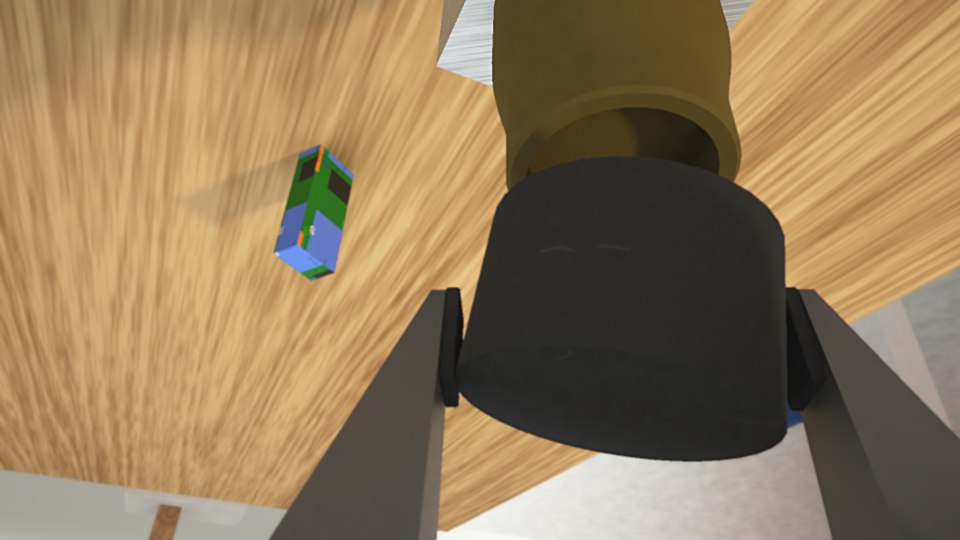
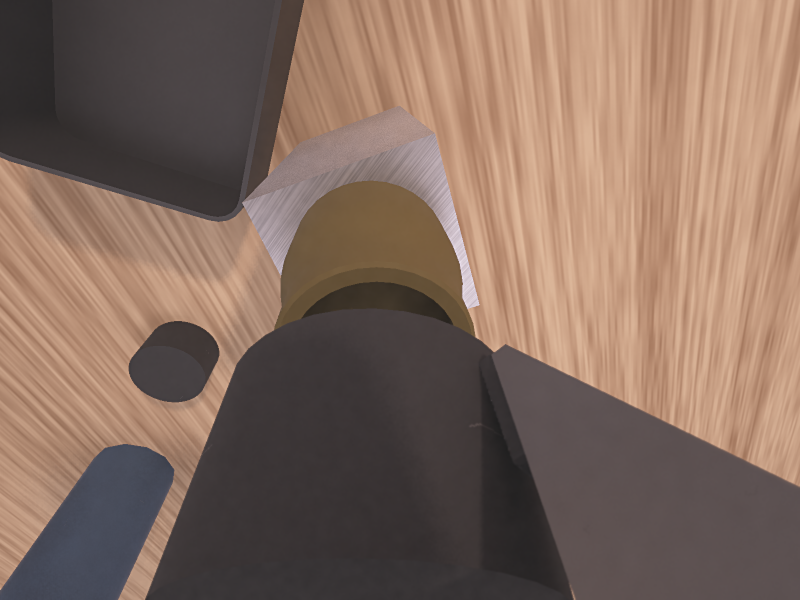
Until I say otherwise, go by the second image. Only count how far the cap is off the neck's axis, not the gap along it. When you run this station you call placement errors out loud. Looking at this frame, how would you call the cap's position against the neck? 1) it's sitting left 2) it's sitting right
1

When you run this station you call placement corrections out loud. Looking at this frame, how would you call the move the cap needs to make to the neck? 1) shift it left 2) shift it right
2

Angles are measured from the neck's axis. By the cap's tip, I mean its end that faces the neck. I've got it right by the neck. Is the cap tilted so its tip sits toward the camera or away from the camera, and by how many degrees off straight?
Tip toward the camera, 11°

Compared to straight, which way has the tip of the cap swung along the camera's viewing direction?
Toward the camera

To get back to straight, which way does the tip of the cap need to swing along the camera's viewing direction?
Away from the camera

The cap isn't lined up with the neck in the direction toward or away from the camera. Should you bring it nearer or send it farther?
Farther

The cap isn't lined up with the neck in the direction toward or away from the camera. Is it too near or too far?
Too near

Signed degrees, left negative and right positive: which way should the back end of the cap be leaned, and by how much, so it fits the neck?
+4°

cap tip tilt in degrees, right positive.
4
